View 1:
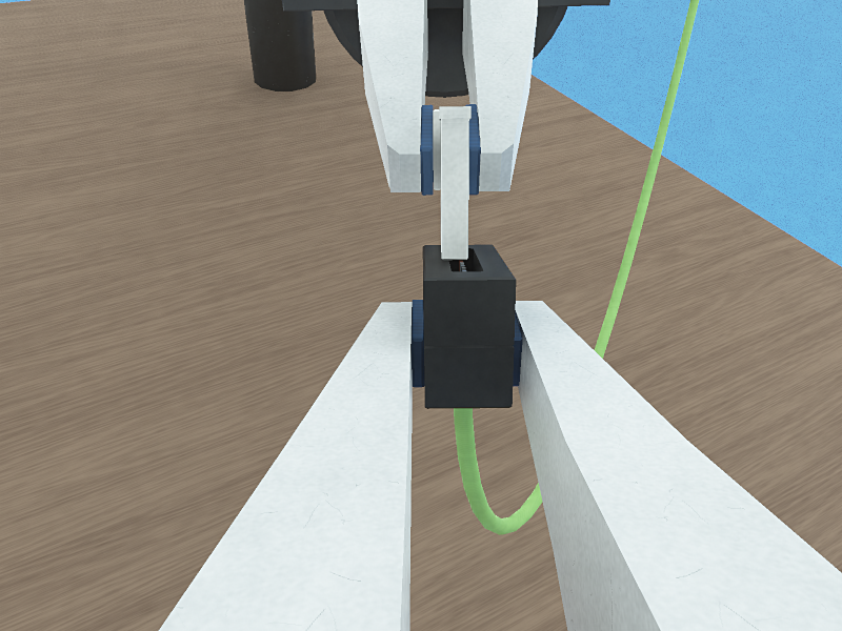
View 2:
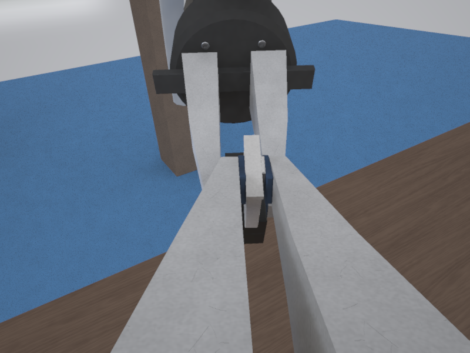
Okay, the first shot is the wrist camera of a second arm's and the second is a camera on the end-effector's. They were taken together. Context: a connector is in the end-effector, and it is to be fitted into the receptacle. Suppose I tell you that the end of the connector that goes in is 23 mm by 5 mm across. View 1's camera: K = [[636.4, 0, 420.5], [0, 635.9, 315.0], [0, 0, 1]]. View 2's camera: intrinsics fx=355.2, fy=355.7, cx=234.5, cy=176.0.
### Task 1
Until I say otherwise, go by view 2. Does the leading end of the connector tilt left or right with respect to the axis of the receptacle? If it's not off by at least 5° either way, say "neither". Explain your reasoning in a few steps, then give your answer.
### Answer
Leading end at [249, 201]
20 mm back along its center line: [252, 175]
If it were straight, that would be at [252, 175]
The difference has a component of 0.2 px right
At about 2.83 px/mm, that's 0.2 / 2.83 = 0.1 mm
Its rear end leans asin(0.1 / 20) = 0° that way
So: neither
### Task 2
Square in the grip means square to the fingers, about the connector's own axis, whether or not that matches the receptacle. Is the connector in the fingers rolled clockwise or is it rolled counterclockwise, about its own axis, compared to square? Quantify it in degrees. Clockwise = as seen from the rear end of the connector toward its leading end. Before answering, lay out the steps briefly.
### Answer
Across its leading end, its midline runs from [243, 201] to [256, 201]
Square in the fingers, that would run from [243, 201] to [256, 201]
So it's rolled about 0°
So: 0°
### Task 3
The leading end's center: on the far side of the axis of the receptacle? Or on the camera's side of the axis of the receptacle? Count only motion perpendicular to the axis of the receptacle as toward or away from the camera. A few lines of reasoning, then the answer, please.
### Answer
View 2: leading end at [249, 201], receptacle at [244, 184]
View 1: leading end at [453, 250], receptacle at [463, 259]
Let g be the gap along the axis, d the offset away from view 2's camera, and s the offset to the right in view 2
s ≈ 2.5 mm
In view 2 it looks -6.5 mm out along the axis: 0.51 g + 0.86 d - 0.01 s = -6.5
In view 1 it looks 1.8 mm out along the axis: 0.98 g - 0.19 d + 0.01 s = 1.8
Solving: g = 0.3 mm, d = -7.7 mm
So: camera's side
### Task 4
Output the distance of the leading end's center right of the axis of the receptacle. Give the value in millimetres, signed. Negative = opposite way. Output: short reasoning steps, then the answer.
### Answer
Leading end at [249, 201], receptacle at [244, 184]
Gap along the axis ≈ 0.3 mm
Pushed straight in, it lands at [249, 201]
Its miss has a component of 6.1 px right
Scale that way ≈ 2.45 px/mm
Offset = 6.1 / 2.45 = 2.5 mm
So: 2.5
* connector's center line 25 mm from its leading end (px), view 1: [453, 123]
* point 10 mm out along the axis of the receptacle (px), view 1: [463, 206]
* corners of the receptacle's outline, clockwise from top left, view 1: [446, 248], [473, 248], [484, 271], [451, 271]
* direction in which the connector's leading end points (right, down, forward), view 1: [0.01, 0.97, 0.26]
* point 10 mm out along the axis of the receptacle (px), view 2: [245, 171]
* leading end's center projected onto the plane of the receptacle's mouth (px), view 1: [453, 251]
